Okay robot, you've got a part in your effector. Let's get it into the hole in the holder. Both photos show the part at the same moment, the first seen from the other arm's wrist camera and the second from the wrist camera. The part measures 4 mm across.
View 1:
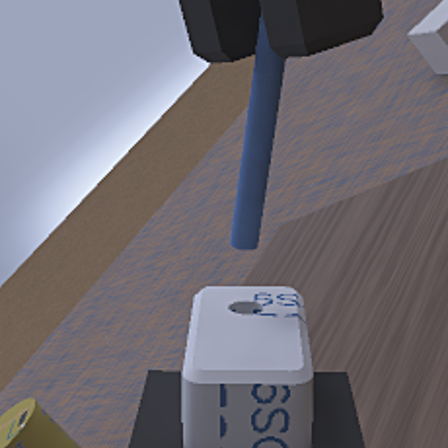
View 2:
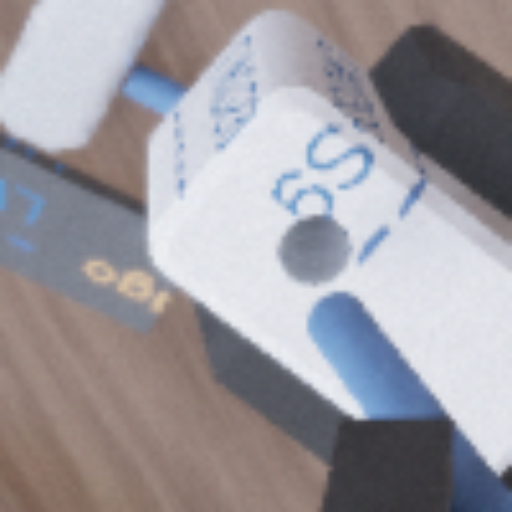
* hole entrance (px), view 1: (246, 307)
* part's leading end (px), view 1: (243, 243)
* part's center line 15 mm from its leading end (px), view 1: (257, 145)
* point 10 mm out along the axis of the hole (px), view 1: (247, 240)
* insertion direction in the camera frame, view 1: [-0.01, 0.98, 0.21]
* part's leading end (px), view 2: (336, 320)
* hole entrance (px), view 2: (315, 251)
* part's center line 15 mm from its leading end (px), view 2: (403, 410)
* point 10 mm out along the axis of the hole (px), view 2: (326, 303)
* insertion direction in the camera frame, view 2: [-0.18, -0.17, 0.97]
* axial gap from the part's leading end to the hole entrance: 10.0 mm
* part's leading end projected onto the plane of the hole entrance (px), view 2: (325, 267)
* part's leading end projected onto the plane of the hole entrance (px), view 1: (243, 310)
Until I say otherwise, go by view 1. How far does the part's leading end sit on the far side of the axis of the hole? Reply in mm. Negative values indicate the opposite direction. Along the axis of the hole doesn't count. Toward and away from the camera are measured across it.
-1.3
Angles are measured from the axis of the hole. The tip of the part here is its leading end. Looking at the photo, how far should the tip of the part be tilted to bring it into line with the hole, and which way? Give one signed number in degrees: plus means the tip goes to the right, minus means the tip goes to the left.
7°
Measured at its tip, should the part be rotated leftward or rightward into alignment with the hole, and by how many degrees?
Rightward, 7°
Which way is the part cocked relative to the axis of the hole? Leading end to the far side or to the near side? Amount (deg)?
9 deg to the far side
